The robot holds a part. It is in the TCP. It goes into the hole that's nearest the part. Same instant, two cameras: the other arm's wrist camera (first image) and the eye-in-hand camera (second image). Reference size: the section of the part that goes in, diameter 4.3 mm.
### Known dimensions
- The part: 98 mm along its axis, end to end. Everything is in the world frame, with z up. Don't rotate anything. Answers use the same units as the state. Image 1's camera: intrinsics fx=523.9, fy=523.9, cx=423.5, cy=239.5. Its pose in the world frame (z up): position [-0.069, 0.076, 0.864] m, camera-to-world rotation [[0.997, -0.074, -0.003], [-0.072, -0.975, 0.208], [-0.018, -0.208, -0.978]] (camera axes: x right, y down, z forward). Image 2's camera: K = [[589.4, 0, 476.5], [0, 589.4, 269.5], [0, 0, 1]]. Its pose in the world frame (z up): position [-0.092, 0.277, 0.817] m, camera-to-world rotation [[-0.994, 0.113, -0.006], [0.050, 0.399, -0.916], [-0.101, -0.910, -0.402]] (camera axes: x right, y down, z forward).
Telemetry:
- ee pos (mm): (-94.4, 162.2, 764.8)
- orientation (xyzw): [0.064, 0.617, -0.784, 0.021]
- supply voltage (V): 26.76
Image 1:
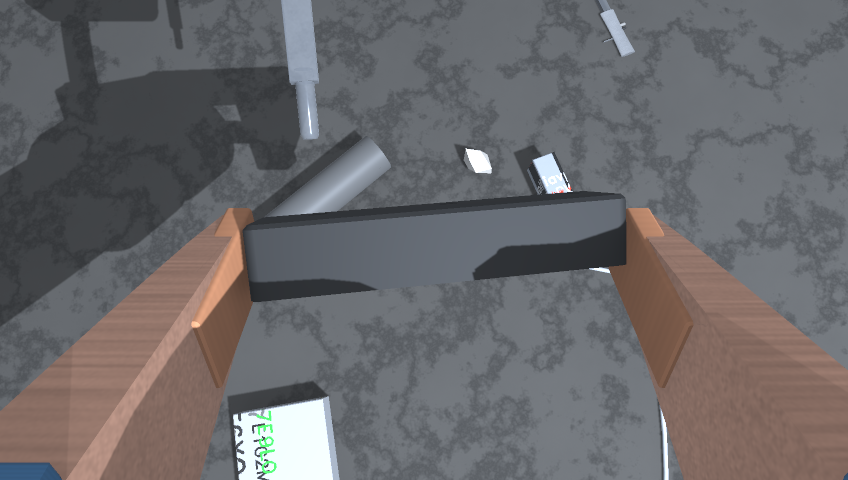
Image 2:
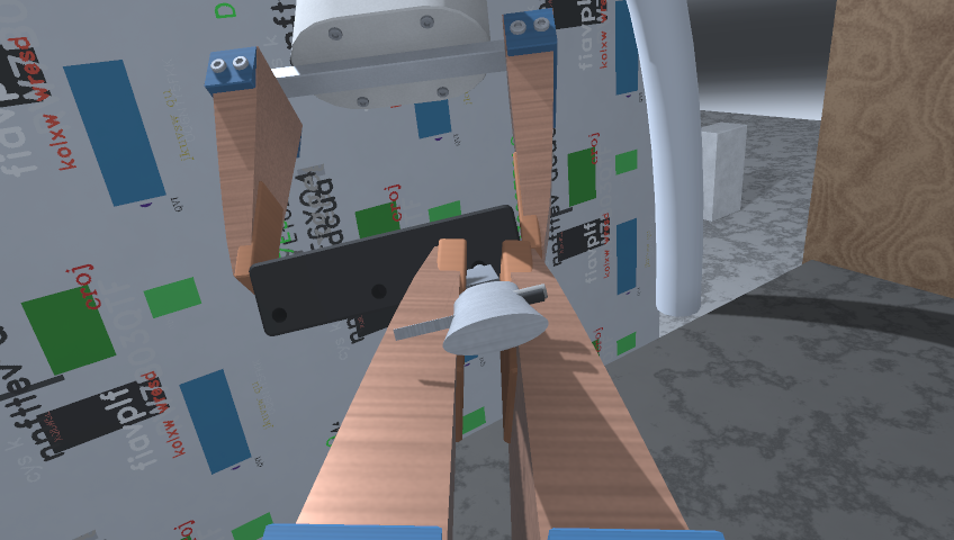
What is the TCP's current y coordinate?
162.2 mm

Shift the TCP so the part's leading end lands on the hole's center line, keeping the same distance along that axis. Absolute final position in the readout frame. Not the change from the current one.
(-94.4, 162.2, 764.8)
